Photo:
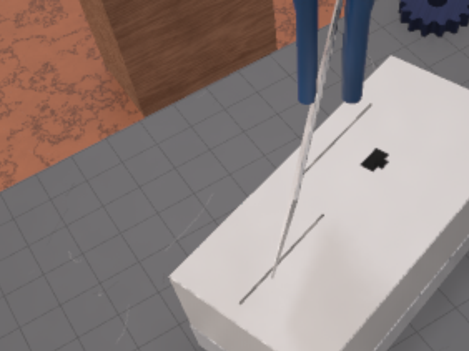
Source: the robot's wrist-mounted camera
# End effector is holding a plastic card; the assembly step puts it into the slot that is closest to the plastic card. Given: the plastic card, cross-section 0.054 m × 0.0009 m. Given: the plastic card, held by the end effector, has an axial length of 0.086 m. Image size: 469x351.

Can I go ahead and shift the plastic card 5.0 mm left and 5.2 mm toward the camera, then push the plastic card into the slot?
No. That move goes the wrong way. Swing the plastic card's back end 6° left and 27° away from the camera, pivoting on its tip. Turn it 26° clockwise, as seen from its back end. Move the plastic card 5.0 mm left and 5.2 mm away from the camera. Then guide it straight in.
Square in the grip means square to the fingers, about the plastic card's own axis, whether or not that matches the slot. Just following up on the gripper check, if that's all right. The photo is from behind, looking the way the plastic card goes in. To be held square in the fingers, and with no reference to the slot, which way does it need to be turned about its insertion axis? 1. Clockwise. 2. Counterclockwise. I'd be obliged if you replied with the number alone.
2
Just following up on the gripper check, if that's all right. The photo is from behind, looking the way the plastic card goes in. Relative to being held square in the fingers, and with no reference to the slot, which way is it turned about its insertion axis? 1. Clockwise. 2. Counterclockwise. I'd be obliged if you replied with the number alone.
1
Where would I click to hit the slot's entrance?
(282, 257)
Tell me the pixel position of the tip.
(289, 200)
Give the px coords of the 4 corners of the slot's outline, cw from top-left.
(320, 215), (323, 216), (242, 303), (239, 301)
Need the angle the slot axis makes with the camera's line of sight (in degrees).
37°
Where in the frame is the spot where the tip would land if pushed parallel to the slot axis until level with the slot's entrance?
(296, 266)
